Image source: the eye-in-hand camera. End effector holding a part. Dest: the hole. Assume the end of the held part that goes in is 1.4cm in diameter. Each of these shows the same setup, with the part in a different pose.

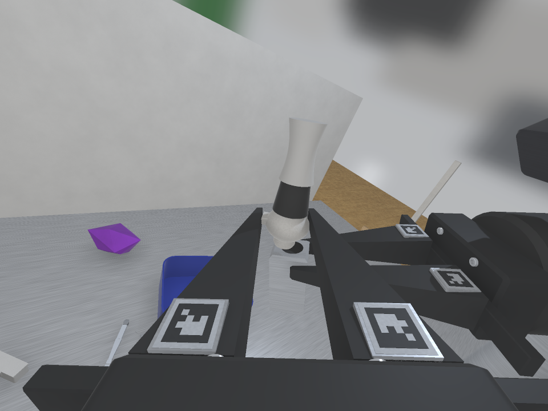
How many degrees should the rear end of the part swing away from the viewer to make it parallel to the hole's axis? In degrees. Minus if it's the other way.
-1
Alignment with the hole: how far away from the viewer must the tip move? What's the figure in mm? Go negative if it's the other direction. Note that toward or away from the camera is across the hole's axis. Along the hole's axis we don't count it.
+8
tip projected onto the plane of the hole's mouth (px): (283, 253)

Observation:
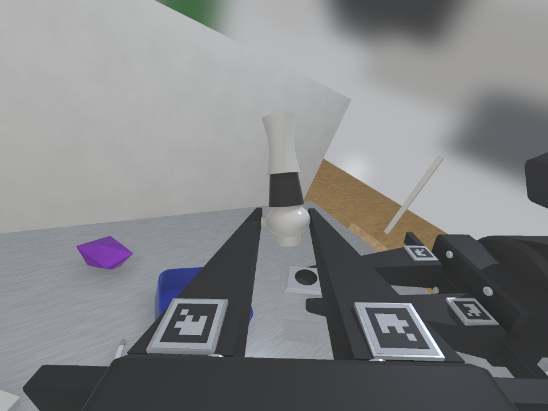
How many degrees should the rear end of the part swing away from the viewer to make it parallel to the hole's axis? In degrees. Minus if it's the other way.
-19
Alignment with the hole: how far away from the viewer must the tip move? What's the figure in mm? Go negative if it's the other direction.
+4
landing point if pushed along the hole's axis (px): (288, 279)

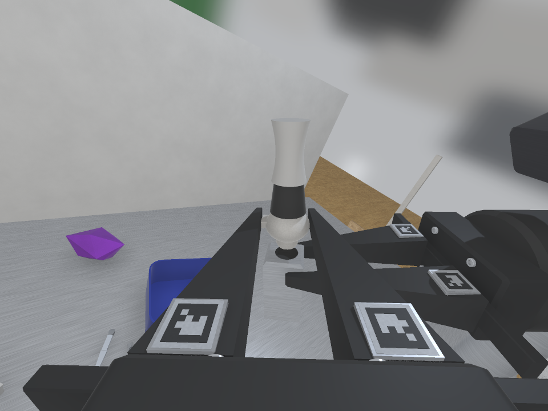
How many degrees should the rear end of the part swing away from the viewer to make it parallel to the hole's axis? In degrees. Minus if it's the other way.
0
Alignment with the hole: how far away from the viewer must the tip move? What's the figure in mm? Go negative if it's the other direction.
0
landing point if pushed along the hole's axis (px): (286, 252)

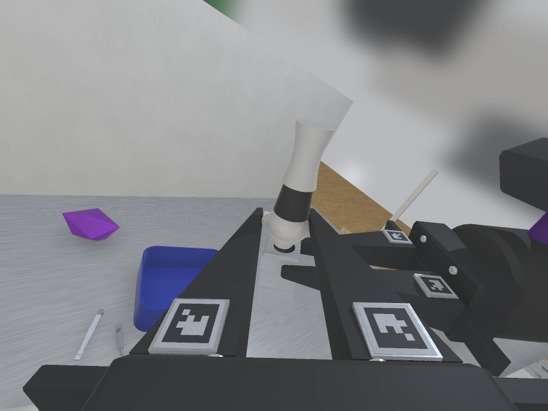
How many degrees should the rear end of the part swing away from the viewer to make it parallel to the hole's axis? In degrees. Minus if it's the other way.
+3
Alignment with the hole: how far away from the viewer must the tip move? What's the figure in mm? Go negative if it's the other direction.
+8
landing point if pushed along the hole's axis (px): (281, 253)

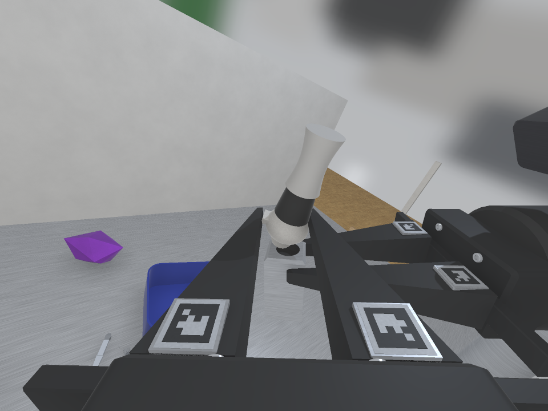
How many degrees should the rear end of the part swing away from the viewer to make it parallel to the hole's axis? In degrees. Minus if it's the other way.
+12
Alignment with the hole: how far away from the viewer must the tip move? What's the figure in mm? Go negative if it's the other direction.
-5
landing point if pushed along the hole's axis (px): (280, 244)

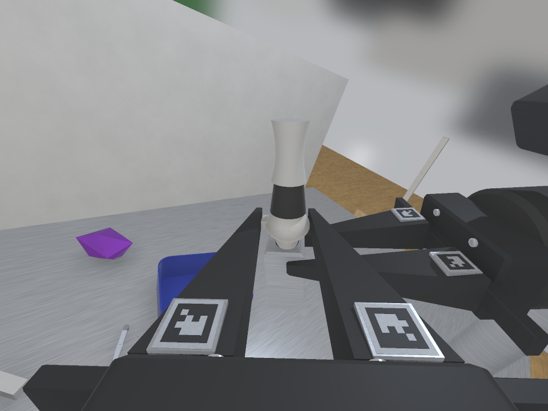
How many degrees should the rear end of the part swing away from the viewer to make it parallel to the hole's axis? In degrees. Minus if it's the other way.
-2
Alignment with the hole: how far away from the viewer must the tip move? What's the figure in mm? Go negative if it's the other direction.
+4
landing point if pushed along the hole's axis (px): (286, 245)

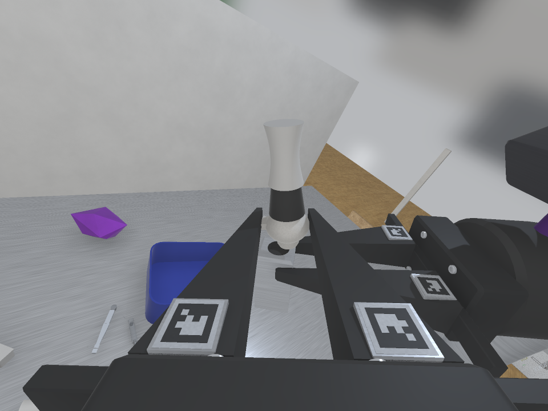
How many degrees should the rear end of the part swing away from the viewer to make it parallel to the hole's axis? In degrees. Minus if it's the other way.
+1
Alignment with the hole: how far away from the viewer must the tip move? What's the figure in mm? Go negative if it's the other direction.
+5
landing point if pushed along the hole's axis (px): (287, 253)

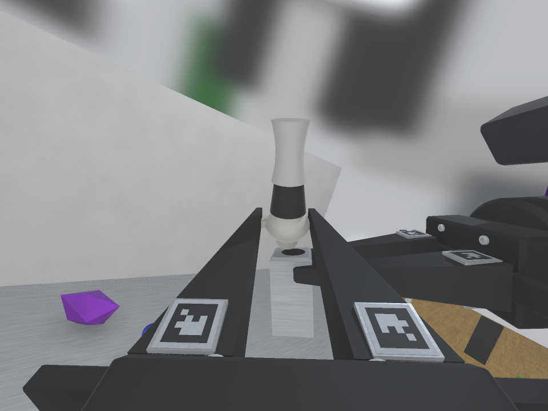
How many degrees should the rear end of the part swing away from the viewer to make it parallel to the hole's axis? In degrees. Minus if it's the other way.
+20
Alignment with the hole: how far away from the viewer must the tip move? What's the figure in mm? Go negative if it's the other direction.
-1
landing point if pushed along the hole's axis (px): (287, 251)
